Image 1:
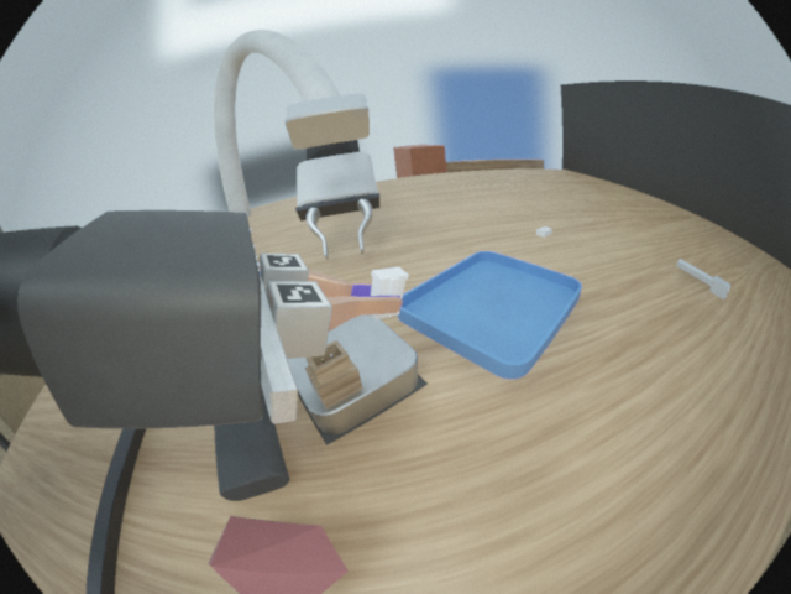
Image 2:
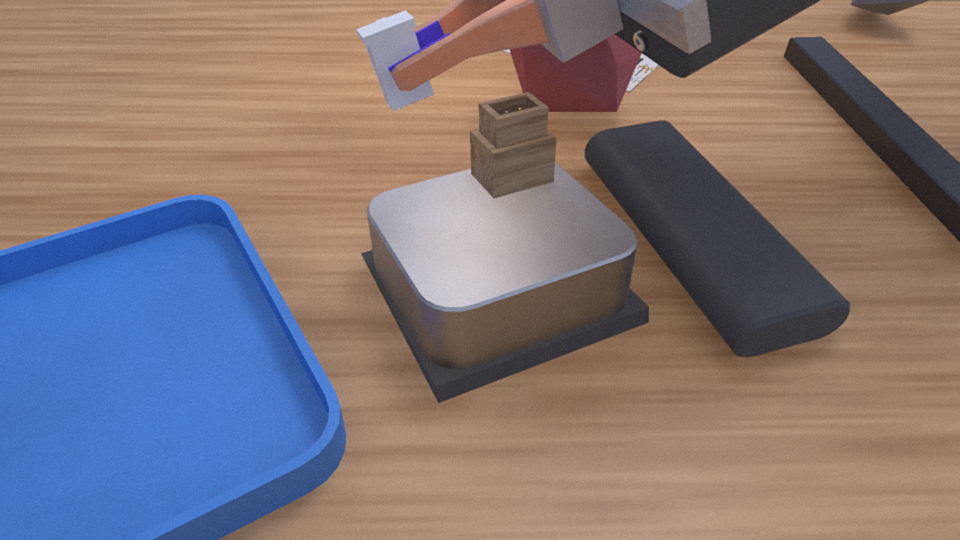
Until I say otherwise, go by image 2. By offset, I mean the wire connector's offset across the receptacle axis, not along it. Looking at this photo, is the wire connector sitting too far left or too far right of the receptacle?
It's sitting too far left.
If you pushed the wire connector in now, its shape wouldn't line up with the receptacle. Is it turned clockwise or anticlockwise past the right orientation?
It's turned clockwise past it.
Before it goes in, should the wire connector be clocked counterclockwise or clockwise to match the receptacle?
counterclockwise
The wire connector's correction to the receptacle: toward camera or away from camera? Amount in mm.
Away from camera, 11.1 mm.
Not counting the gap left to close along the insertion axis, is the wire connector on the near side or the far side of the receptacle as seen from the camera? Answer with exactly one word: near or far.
near
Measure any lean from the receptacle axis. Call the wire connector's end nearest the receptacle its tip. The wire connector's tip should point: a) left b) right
a
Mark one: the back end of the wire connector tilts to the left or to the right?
left
